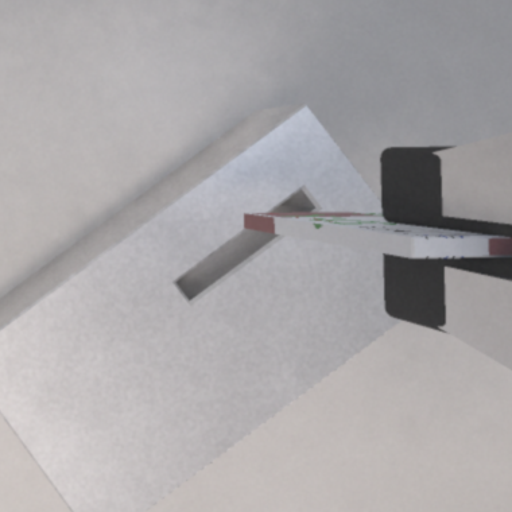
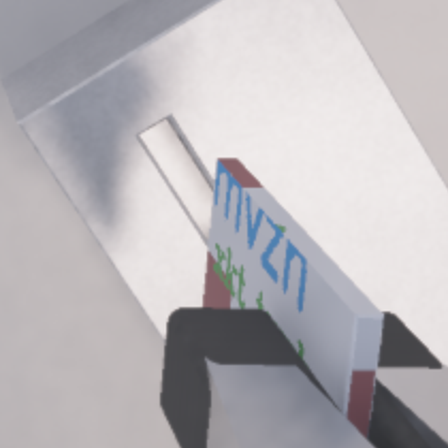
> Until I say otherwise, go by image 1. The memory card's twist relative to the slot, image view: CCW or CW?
CW
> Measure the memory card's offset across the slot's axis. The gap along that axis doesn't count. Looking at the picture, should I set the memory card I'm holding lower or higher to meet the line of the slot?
lower
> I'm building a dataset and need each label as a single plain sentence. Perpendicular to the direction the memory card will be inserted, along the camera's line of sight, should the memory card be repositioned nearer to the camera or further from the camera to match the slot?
It should be repositioned nearer to the camera.
